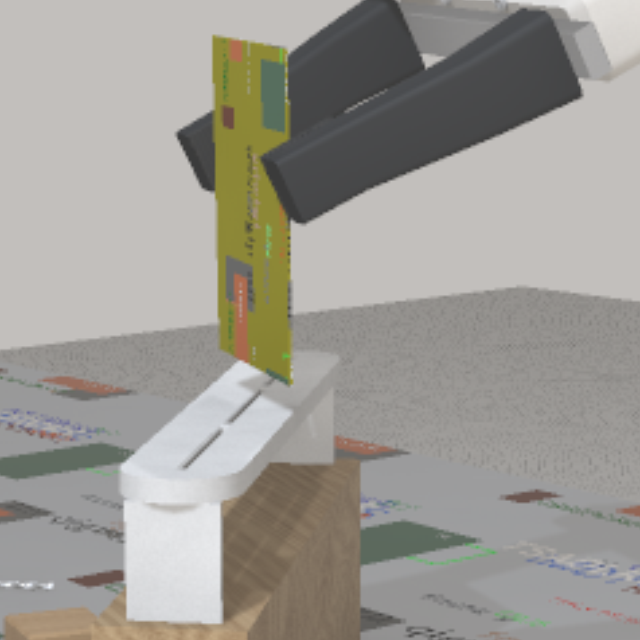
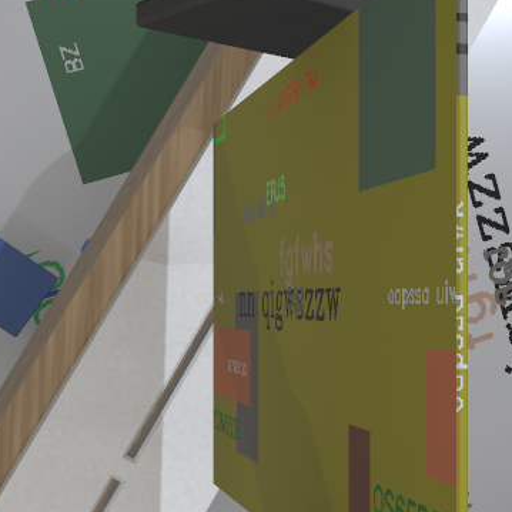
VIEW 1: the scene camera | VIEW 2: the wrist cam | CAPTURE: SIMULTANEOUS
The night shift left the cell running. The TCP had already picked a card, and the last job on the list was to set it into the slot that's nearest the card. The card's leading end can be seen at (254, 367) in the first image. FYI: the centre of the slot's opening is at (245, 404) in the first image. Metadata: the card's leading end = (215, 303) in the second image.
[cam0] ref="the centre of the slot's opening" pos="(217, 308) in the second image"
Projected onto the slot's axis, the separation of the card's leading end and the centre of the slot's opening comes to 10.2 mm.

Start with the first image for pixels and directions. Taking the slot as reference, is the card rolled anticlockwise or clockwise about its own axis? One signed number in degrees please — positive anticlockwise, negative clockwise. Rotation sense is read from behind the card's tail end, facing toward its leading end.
30

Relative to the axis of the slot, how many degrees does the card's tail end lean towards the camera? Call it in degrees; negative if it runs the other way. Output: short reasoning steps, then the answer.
If it were straight, the card would be seen about 81° from end-on
It's seen about 78° from end-on
Its tail end leans 81 - 78 = 3° nearer to the camera, so its leading end points further from the camera
So: 3

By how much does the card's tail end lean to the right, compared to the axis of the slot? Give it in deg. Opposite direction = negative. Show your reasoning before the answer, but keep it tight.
Leading end at (254, 367)
50 mm back along its center line: (250, 180)
If it were straight, that would be at (252, 179)
The difference has a component of 1.7 px to the left
At about 3.81 px/mm, that's 1.7 / 3.81 = 0.4 mm
Its tail end leans asin(0.4 / 50) = 0° that way
So: 0

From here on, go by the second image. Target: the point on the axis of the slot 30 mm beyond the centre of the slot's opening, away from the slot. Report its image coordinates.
(259, 318)

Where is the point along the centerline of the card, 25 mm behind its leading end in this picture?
(256, 303)

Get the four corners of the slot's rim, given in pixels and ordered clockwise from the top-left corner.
(295, 166), (302, 171), (137, 454), (129, 450)

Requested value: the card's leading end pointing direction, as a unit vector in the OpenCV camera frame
[-0.30, 0.00, 0.96]

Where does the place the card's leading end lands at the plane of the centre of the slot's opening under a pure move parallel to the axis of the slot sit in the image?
(204, 301)

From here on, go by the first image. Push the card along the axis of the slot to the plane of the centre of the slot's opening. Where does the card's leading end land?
(254, 404)

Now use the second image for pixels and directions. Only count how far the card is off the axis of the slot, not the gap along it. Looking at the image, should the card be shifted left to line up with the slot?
No
